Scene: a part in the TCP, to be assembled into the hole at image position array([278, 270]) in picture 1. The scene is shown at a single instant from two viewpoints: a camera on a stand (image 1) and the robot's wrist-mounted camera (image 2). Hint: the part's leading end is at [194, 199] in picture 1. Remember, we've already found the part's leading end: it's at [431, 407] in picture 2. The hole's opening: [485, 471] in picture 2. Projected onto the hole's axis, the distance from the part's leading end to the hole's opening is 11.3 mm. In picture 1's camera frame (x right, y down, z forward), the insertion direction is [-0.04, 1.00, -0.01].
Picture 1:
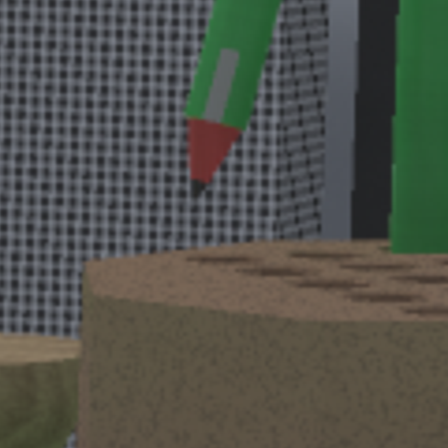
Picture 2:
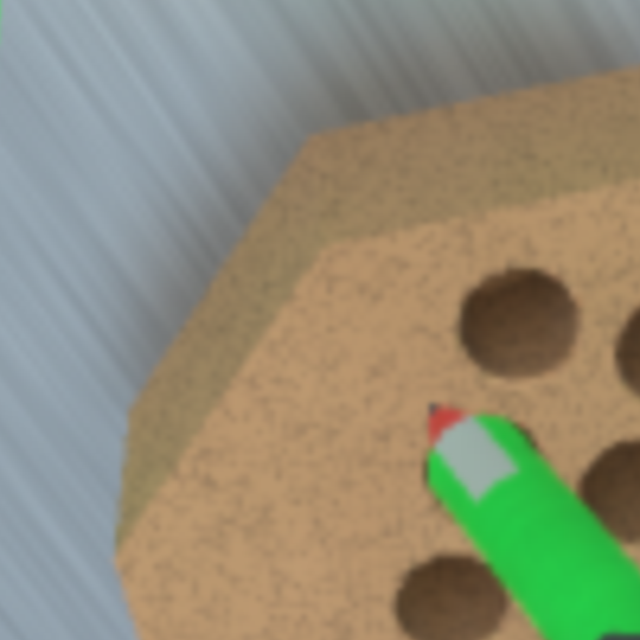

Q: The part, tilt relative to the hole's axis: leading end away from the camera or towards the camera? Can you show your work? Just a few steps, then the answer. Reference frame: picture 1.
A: If it were straight, the part would be seen about 84° from end-on
It's seen about 93° from end-on
Its tail end leans 93 - 84 = 9° away from the camera, so its leading end points towards the camera
Answer: Towards
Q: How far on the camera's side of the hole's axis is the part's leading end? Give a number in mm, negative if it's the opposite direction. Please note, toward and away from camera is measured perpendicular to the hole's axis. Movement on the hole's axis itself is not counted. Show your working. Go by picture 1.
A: Picture 1: leading end at [194, 199], hole at [278, 270]
Picture 2: leading end at [431, 407], hole at [485, 471]
Let g be the gap along the axis, d the offset away from picture 1's camera, and s the offset to the right in picture 1
s ≈ -14.6 mm
In picture 1 it looks 12.0 mm out along the axis: 0.99 g + 0.12 d = 12.0
In picture 2 it looks -4.0 mm across the axis (right is positive): 0.79 d + 0.62 s = -4.0
Solving: g = 11.3 mm, d = 6.4 mm
Answer: -6.4
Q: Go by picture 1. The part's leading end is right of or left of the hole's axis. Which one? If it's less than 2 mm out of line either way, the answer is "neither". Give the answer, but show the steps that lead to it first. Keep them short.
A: Leading end at [194, 199], hole at [278, 270]
Gap along the axis ≈ 11.3 mm
Pushed straight in, it lands at [191, 265]
Its miss has a component of 87.4 px left
Scale that way ≈ 5.98 px/mm
Offset = 87.4 / 5.98 = 14.6 mm
Answer: Left
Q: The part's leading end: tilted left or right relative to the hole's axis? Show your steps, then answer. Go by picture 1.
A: Leading end at [194, 199]
30 mm back along its center line: [239, 31]
If it were straight, that would be at [200, 25]
The difference has a component of 39.2 px right
At about 5.94 px/mm, that's 39.2 / 5.94 = 6.6 mm
Its tail end leans asin(6.6 / 30) = 13° that way, so its leading end points left
Answer: Left
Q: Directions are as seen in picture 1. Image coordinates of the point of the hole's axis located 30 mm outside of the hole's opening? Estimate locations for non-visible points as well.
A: [285, 95]
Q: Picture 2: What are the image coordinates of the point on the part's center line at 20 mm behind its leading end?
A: [499, 490]
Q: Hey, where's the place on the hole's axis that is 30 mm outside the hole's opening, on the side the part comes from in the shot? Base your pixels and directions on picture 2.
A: [517, 600]
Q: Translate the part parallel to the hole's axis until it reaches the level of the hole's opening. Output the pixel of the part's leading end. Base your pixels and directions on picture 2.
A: [422, 366]
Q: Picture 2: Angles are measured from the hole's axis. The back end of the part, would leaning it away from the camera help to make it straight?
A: No
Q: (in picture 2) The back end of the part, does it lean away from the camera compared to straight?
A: Yes
